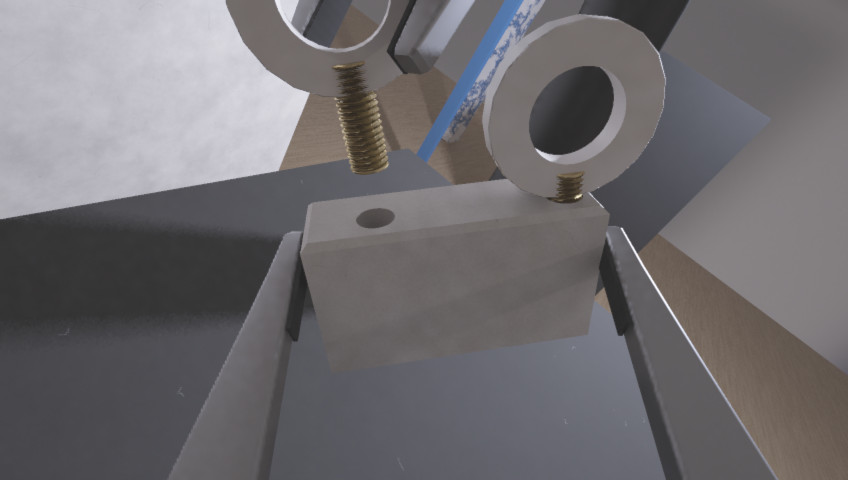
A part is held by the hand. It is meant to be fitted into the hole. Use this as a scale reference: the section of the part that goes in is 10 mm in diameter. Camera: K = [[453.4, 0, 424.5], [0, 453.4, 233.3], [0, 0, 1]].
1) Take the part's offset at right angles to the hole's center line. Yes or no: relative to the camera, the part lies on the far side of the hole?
Yes
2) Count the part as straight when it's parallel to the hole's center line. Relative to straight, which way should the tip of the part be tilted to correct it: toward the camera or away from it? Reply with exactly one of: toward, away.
away
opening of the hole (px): (375, 217)
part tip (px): (370, 167)
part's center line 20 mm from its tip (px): (353, 88)
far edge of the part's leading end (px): (369, 161)
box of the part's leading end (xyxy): [351, 160, 388, 175]
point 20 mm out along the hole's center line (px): (365, 146)
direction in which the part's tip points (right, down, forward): [0.13, 0.85, 0.50]
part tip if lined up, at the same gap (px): (369, 175)
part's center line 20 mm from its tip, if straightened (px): (358, 88)
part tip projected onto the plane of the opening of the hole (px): (376, 209)
